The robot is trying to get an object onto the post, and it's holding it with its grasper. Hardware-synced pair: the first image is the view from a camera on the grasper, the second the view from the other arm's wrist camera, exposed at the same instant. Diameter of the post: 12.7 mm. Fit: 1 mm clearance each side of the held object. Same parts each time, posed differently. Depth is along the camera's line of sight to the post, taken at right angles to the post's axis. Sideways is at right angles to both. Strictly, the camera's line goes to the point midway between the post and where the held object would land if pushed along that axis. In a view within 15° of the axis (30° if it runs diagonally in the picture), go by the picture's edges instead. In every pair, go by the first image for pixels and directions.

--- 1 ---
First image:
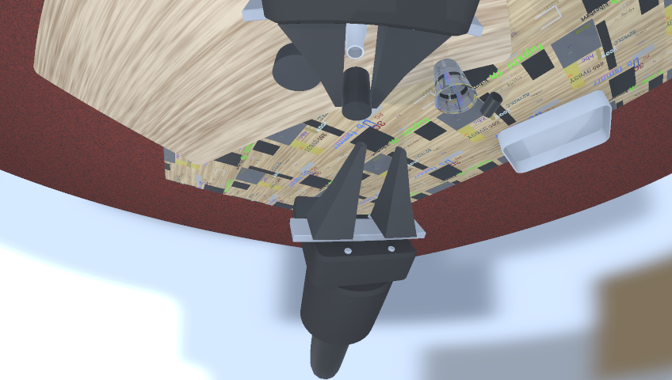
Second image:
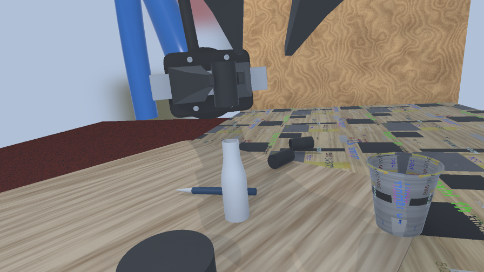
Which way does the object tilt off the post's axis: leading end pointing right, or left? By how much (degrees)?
0.0 degrees

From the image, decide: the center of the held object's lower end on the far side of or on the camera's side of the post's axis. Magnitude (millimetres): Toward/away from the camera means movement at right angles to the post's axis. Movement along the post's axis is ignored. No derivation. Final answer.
0 mm

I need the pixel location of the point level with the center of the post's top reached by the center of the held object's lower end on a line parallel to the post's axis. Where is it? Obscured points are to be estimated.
(355, 52)

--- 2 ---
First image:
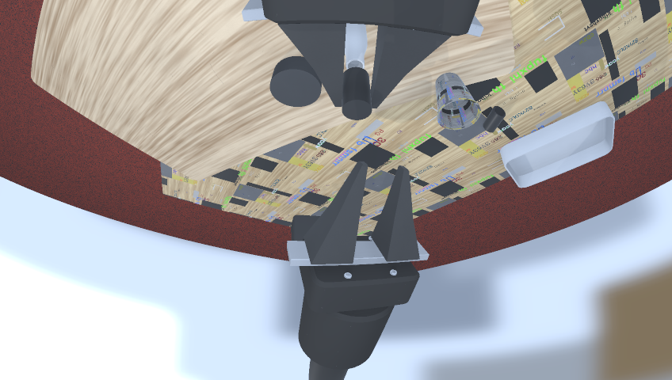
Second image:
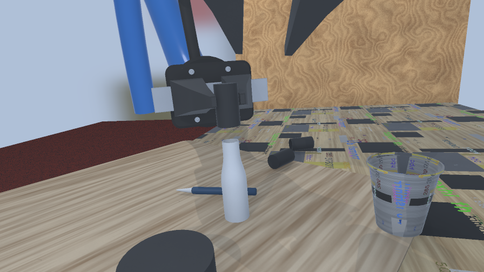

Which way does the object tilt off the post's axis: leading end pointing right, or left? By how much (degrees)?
Left, 0.2 degrees

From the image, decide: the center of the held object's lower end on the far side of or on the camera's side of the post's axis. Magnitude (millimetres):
0 mm

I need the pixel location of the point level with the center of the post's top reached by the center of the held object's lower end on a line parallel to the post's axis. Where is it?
(355, 66)

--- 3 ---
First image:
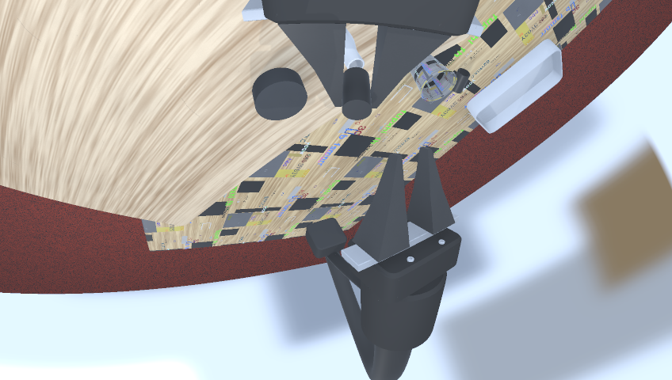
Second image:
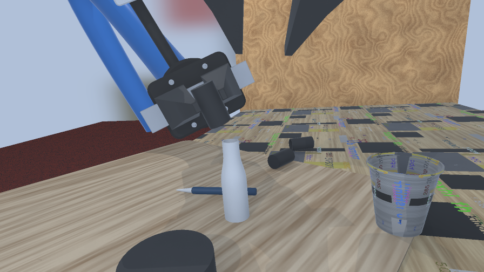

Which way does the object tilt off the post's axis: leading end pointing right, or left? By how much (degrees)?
Right, 17.5 degrees

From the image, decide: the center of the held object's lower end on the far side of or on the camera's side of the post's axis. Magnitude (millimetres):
Camera's side, 4 mm

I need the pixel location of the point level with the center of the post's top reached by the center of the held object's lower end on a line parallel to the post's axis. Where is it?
(348, 65)

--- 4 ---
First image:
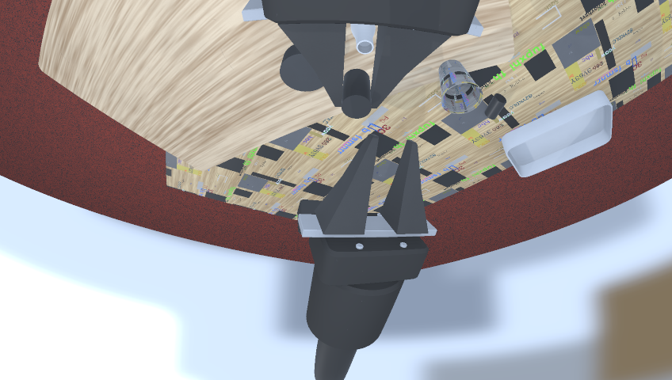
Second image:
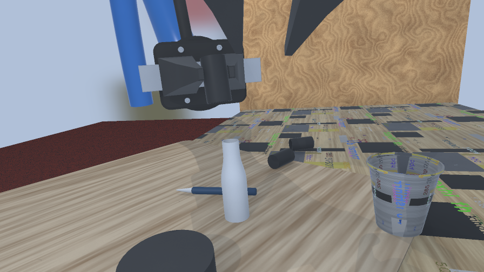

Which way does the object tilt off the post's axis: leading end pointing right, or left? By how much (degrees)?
Right, 1.0 degrees

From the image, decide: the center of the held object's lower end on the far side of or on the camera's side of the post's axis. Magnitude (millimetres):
Far side, 6 mm

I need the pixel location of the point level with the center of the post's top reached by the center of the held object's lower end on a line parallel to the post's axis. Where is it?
(355, 54)
